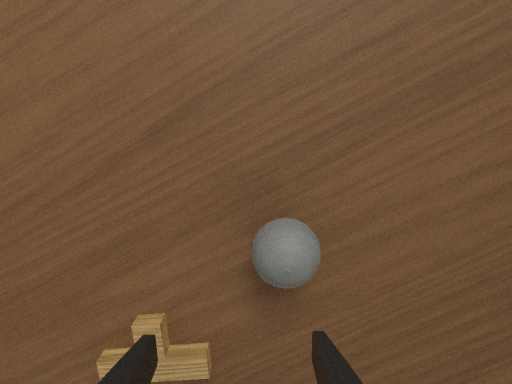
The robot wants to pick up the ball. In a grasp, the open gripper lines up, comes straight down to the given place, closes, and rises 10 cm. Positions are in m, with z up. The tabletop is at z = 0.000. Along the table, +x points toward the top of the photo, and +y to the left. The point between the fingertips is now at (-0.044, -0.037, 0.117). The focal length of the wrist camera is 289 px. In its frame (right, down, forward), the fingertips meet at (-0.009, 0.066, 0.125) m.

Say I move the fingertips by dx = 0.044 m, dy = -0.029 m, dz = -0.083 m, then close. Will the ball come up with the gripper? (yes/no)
no

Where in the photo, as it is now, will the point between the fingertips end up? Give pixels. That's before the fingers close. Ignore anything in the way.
(283, 199)

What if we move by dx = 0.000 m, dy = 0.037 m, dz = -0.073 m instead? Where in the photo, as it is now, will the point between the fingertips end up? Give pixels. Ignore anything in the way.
(187, 266)

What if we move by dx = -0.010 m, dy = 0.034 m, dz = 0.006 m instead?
(151, 378)

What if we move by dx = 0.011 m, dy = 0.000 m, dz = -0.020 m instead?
(236, 295)

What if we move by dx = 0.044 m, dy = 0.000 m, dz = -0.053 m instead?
(239, 212)

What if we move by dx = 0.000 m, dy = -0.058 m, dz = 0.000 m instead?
(369, 345)

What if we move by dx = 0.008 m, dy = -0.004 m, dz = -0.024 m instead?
(245, 296)
